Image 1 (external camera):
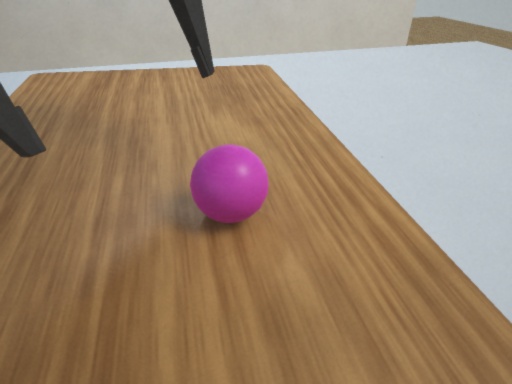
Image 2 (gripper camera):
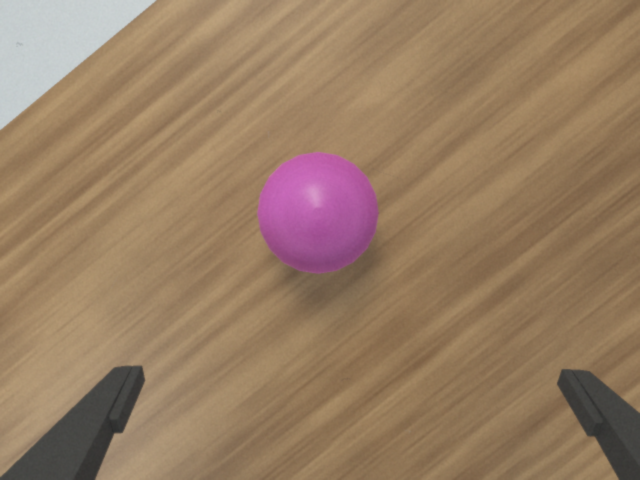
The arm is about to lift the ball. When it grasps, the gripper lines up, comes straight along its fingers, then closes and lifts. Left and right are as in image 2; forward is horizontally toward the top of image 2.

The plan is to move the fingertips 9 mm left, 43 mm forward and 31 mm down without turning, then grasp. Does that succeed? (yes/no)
yes

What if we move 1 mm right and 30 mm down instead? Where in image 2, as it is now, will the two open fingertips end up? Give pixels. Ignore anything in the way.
[178, 341] and [514, 344]

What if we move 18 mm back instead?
[146, 440] and [556, 443]

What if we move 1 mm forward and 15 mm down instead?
[160, 352] and [531, 355]

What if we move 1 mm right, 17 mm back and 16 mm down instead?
[169, 411] and [534, 414]

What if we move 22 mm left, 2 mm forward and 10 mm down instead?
[78, 353] and [464, 357]
